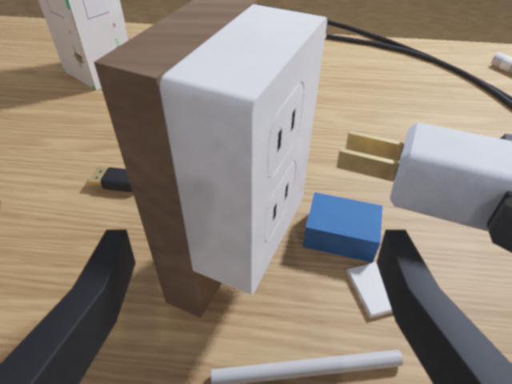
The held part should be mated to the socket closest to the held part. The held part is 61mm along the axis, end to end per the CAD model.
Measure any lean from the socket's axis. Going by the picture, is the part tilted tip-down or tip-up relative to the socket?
tip-down

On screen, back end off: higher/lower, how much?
Higher, 2.2°

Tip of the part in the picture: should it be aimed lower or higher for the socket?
higher

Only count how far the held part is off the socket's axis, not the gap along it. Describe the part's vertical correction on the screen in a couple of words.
Move it up

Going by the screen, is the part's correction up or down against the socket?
The correction is up on the screen.

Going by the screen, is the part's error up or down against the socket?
The error is down on the screen.
